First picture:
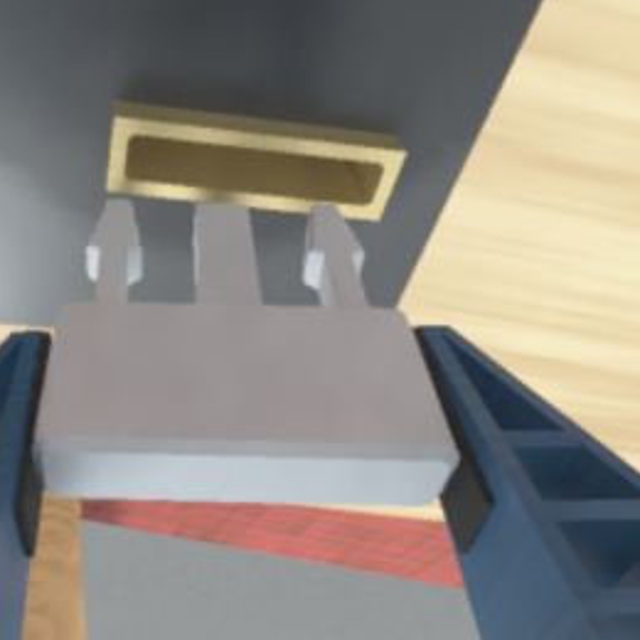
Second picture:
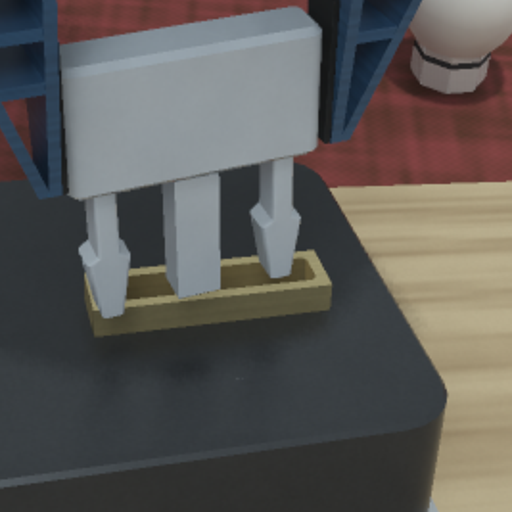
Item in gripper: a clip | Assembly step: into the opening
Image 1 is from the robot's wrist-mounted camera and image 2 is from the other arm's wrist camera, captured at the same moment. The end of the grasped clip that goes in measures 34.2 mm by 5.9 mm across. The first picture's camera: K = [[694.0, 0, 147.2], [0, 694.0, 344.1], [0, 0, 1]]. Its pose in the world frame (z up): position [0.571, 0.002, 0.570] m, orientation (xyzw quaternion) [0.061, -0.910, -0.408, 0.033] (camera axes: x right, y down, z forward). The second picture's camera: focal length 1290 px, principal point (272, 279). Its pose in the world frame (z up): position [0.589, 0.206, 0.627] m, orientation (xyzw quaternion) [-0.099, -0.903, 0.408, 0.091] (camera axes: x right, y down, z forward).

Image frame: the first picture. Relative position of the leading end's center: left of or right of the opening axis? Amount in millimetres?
6 mm left
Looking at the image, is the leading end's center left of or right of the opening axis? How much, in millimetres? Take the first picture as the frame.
6 mm left
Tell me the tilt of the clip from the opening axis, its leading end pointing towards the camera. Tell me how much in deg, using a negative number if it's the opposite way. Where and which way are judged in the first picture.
1
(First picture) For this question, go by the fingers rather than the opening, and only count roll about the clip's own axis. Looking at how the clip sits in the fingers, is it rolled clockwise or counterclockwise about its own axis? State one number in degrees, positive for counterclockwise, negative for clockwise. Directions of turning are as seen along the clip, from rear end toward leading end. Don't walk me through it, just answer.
-1
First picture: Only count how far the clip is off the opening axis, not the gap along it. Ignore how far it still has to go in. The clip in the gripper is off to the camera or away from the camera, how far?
Away from the camera, 4 mm.
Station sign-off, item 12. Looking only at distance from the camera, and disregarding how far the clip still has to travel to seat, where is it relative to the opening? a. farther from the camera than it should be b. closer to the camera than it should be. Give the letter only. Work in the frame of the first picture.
a
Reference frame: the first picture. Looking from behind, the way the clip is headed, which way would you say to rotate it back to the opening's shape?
Clockwise.
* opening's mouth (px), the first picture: (254, 171)
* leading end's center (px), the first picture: (219, 220)
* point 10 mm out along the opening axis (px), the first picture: (266, 210)
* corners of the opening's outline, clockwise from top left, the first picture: (128, 133), (387, 164), (370, 207), (122, 179)
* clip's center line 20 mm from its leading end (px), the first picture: (228, 317)
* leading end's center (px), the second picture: (193, 285)
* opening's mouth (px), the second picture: (208, 279)
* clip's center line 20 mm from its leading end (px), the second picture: (190, 176)
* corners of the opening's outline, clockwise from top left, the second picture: (97, 279), (306, 257), (317, 279), (104, 302)
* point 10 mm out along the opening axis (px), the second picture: (210, 226)
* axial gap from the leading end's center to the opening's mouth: 3 mm
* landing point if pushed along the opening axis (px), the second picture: (192, 302)
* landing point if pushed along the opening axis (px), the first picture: (217, 208)
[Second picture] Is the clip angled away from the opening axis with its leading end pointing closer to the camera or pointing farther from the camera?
farther
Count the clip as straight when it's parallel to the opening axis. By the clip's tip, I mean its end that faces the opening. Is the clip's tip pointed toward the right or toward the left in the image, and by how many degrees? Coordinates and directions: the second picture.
Toward the right, 2°
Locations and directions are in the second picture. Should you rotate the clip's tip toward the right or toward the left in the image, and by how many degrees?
Toward the left, 2°
